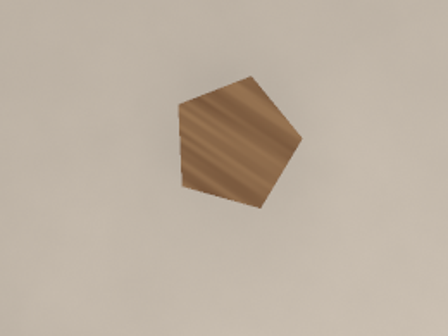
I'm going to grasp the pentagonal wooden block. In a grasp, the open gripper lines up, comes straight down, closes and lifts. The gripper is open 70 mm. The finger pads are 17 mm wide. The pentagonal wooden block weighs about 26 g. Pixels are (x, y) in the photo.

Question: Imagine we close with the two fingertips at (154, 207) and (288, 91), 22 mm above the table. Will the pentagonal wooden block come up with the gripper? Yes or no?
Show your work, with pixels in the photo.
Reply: Way in: clear.
The fingers overlap it by 3 mm from their tips.
Width at the pads: 48 mm
Once gripped, the pads press on it head-on.
Weight: about 26 g
Center of mass: (232, 140), 1 mm horizontally from the middle of where it's gripped
The pads can hold that.
Answer: Yes
